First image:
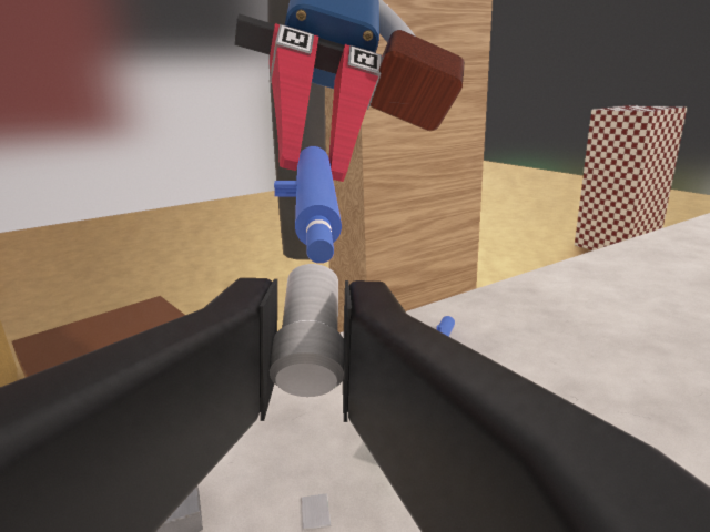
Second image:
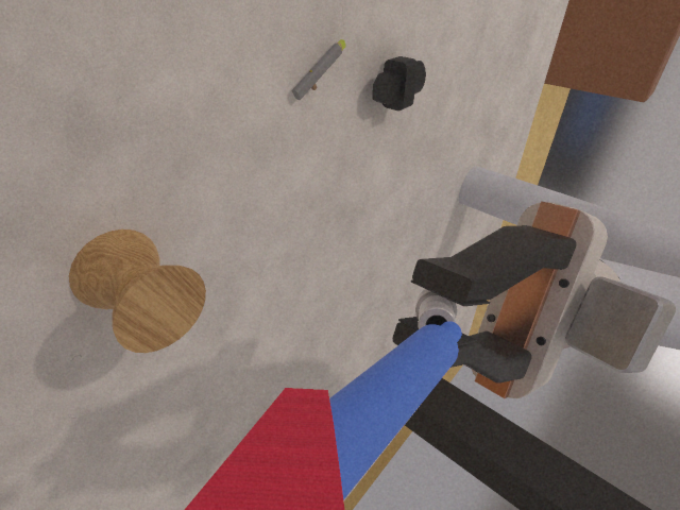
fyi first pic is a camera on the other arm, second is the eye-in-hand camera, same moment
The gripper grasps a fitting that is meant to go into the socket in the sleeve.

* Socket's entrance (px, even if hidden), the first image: (313, 281)
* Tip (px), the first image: (320, 251)
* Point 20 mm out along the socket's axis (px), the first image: (316, 230)
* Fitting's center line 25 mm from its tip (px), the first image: (317, 217)
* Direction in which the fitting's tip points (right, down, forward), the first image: [0.10, 0.45, -0.89]
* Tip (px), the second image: (450, 331)
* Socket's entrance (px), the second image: (437, 325)
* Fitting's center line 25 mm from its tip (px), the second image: (426, 355)
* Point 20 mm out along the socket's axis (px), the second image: (438, 346)
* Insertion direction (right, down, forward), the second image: [0.21, -0.14, 0.97]
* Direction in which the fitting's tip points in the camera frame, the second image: [0.50, -0.11, 0.86]
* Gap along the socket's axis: 0.007 m
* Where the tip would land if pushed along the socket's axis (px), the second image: (450, 325)
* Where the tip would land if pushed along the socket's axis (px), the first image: (319, 269)

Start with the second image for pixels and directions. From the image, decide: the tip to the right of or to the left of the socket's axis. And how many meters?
Right, 0.004 m

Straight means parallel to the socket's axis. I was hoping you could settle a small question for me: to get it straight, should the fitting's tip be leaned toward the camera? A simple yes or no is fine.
Yes

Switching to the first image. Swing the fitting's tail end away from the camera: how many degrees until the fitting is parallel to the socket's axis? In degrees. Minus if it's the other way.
-18

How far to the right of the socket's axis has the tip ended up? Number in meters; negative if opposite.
0.001

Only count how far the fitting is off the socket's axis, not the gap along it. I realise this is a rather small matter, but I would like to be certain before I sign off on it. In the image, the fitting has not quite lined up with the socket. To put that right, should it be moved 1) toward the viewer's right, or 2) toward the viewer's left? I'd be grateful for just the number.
2
